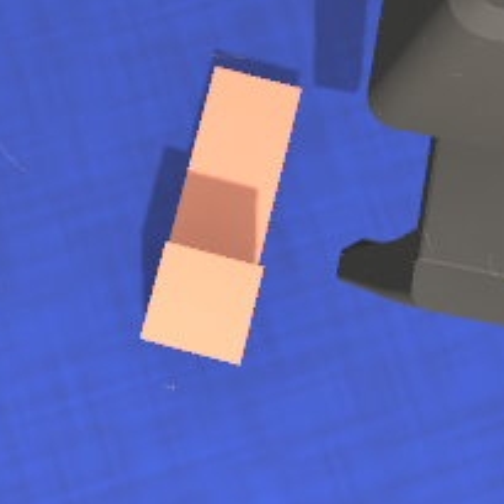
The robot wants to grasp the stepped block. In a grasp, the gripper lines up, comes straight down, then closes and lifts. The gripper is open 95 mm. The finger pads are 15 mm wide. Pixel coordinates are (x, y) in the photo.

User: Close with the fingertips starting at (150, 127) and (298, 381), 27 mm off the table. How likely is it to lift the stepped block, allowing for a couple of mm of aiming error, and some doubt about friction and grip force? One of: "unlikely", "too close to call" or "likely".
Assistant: unlikely
